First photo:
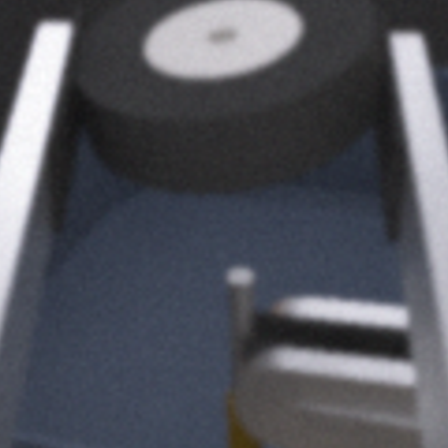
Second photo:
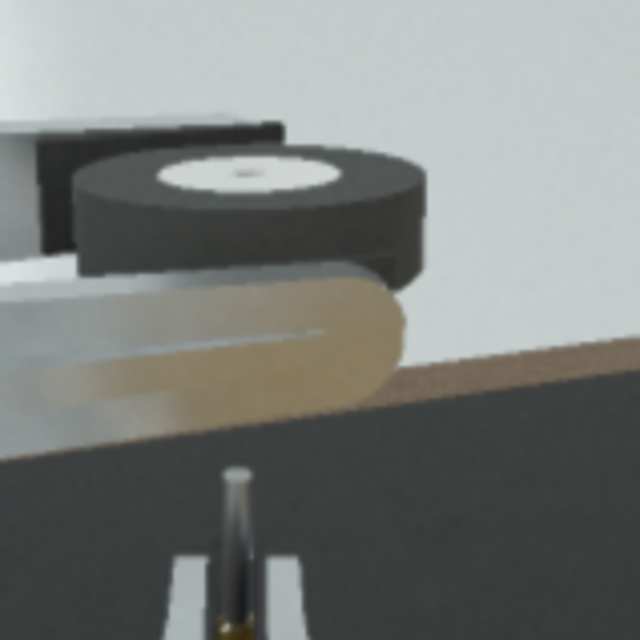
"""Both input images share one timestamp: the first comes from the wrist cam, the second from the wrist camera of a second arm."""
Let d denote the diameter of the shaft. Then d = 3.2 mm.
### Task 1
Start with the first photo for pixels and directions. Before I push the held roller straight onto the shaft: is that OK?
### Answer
No. Tilt the held roller's back end 8 degrees right, pivoting on its leading end. Shift the held roller 1.1 mm towards the camera. Then slide it straight on.
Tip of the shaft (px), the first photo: x=240, y=276
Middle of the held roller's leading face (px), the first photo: x=236, y=110
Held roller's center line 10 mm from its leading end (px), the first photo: x=223, y=37
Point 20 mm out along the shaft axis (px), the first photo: x=236, y=141
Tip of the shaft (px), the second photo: x=237, y=474
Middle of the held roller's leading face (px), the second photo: x=250, y=272
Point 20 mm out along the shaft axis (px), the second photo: x=239, y=306
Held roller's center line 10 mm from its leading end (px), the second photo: x=249, y=175
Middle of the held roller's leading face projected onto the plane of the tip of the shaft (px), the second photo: x=247, y=473
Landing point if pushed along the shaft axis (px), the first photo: x=241, y=270
